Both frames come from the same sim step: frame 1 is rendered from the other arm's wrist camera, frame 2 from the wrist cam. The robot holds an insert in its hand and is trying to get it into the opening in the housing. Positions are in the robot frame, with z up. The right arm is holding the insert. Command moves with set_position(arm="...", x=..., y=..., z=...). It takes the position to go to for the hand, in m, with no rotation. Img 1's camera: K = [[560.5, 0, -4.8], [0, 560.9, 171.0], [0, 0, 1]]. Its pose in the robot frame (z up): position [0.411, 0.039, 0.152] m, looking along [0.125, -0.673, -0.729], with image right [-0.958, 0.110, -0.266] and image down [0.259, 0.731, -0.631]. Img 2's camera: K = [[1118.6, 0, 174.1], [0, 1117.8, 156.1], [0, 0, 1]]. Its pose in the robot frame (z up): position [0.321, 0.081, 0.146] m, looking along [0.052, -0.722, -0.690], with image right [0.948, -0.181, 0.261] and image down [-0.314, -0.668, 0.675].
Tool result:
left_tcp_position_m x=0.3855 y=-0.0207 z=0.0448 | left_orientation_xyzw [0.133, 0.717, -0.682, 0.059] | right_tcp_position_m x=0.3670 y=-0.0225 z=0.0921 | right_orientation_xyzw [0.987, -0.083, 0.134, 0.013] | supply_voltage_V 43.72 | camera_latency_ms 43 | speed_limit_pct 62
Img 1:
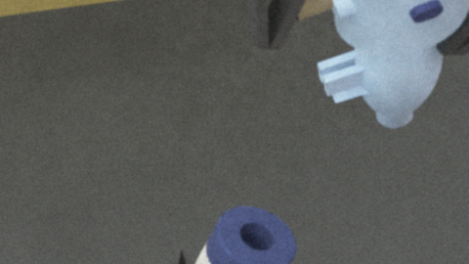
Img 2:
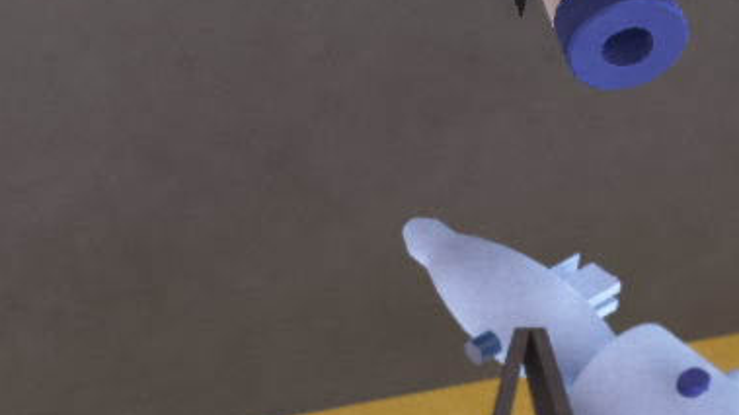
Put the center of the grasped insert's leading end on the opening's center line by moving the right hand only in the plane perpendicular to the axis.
set_position(arm="right", x=0.3933, y=-0.0088, z=0.0985)
